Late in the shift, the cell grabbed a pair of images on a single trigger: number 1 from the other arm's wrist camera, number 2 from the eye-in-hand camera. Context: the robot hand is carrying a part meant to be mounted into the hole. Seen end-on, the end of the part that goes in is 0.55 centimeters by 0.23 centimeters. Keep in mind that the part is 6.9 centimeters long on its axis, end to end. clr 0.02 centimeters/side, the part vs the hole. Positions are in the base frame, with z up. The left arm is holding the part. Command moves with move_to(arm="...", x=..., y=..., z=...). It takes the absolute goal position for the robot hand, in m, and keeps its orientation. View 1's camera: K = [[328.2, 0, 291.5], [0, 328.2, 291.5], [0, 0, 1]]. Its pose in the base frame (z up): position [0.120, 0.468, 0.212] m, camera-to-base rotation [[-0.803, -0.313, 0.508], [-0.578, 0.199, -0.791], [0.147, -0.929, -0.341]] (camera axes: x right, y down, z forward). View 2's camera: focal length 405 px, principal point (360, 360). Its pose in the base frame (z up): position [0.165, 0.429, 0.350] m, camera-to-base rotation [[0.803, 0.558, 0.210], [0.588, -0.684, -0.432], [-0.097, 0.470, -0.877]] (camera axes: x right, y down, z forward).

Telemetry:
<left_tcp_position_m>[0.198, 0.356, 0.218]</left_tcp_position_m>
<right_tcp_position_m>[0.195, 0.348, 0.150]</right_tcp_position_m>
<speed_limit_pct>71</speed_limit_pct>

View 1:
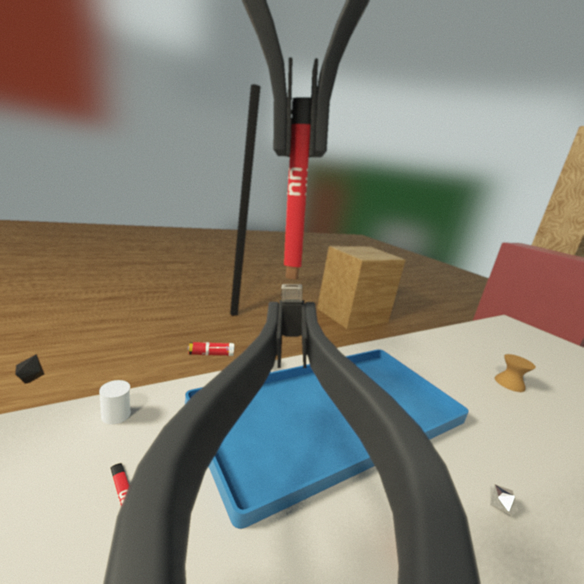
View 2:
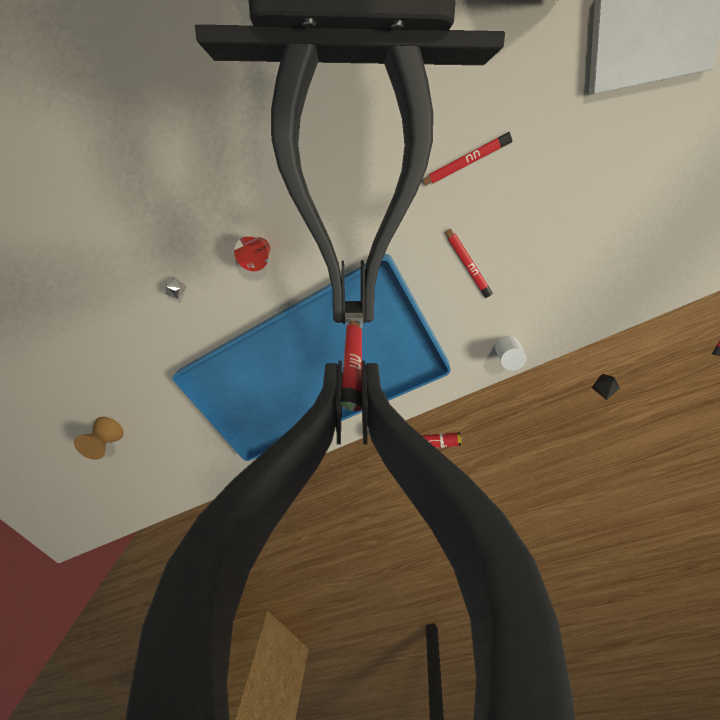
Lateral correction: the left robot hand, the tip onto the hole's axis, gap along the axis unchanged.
move_to(arm="left", x=0.199, y=0.354, z=0.218)
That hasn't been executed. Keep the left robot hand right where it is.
move_to(arm="left", x=0.198, y=0.356, z=0.218)
